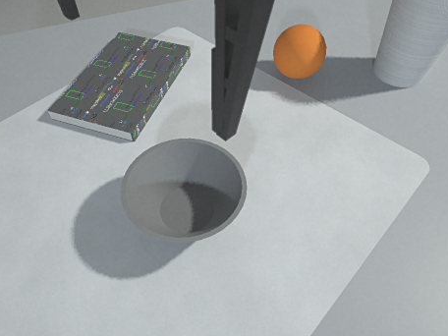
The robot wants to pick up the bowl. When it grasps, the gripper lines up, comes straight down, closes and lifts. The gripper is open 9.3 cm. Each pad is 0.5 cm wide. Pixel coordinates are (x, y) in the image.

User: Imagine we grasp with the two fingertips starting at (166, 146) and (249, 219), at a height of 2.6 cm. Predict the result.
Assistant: It's held firmly, and lifts cleanly.
